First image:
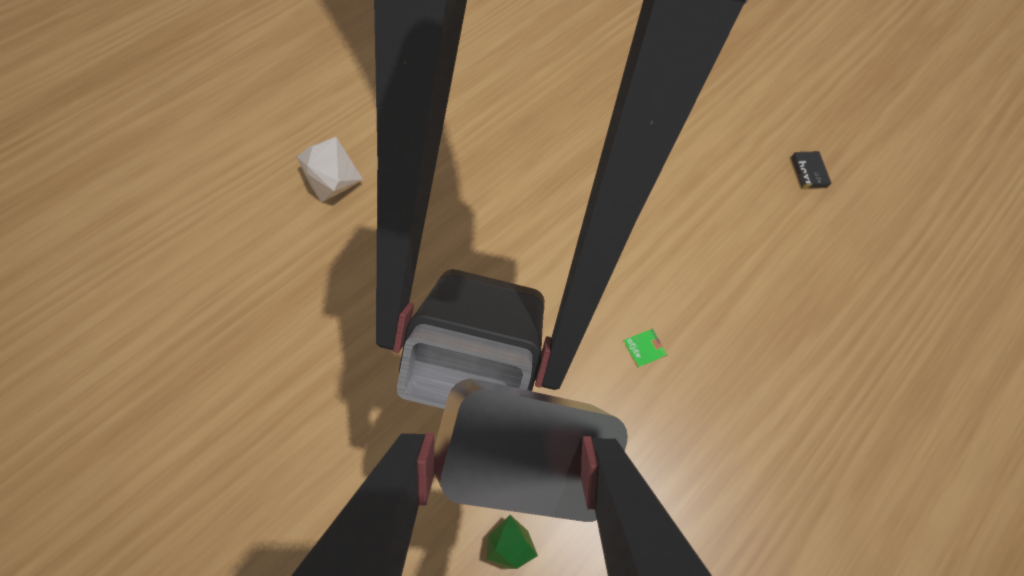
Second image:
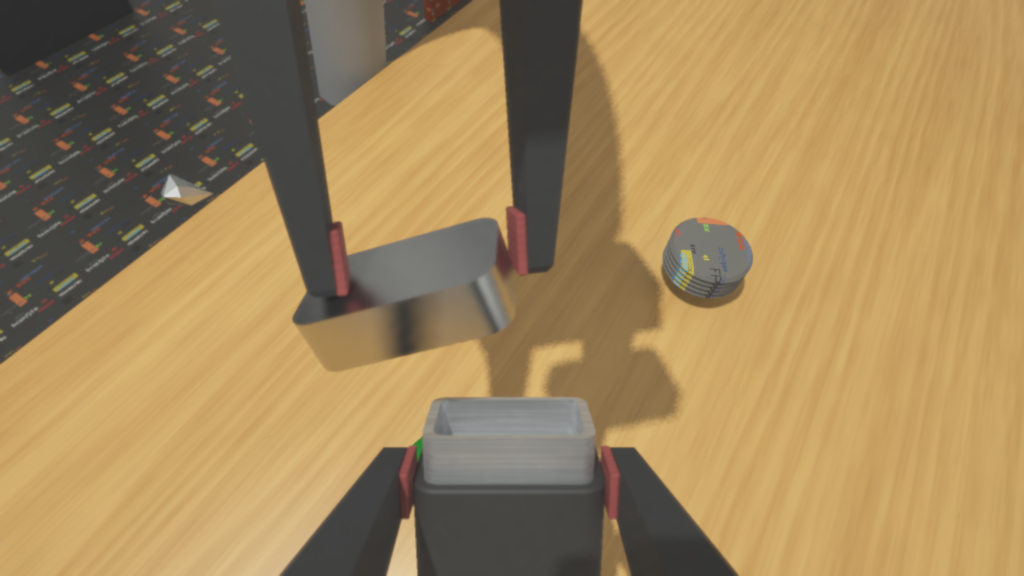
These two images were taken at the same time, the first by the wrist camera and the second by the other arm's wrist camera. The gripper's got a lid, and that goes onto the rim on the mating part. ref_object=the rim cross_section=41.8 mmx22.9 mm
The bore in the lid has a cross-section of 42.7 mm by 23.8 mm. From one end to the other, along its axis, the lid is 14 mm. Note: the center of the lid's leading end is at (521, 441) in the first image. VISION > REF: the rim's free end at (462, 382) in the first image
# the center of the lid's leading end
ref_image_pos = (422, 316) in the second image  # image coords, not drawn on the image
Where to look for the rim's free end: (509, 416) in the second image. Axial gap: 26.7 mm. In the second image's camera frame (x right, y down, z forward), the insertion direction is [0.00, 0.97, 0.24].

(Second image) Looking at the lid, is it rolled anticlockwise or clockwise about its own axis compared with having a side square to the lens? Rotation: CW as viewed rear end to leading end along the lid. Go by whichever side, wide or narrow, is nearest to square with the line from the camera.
Clockwise

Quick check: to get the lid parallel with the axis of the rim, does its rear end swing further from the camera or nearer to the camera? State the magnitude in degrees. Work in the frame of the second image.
18.8° further

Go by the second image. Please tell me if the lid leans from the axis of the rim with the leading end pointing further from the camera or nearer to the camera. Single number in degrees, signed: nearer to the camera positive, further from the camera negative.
-18.8

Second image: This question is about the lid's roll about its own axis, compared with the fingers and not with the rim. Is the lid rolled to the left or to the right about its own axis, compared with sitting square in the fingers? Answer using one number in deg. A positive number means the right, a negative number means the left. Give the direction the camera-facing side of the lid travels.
-13.9

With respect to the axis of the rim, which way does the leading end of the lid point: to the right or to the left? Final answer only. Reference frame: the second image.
Right

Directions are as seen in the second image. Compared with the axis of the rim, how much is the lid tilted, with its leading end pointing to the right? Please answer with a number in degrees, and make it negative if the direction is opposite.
19.1

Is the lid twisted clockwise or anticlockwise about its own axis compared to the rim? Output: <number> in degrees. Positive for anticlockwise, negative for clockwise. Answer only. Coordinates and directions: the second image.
-4.0

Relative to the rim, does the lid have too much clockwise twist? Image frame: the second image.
Yes.
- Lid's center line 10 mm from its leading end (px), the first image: (533, 452)
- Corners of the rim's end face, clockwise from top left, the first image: (406, 335), (533, 366), (517, 426), (395, 396)
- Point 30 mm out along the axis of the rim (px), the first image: (445, 432)
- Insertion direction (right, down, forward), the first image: [0.08, -0.31, 0.95]
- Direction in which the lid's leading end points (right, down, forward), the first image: [-0.29, -0.05, 0.95]
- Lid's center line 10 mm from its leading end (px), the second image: (405, 283)
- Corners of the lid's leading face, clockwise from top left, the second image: (348, 305), (516, 261), (515, 330), (316, 378)
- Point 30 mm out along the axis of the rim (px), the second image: (509, 302)
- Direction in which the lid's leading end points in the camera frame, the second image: [0.30, 0.79, 0.54]
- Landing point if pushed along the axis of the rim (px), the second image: (426, 417)
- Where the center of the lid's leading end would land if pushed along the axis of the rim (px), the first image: (526, 395)

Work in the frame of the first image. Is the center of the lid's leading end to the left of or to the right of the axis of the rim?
Right
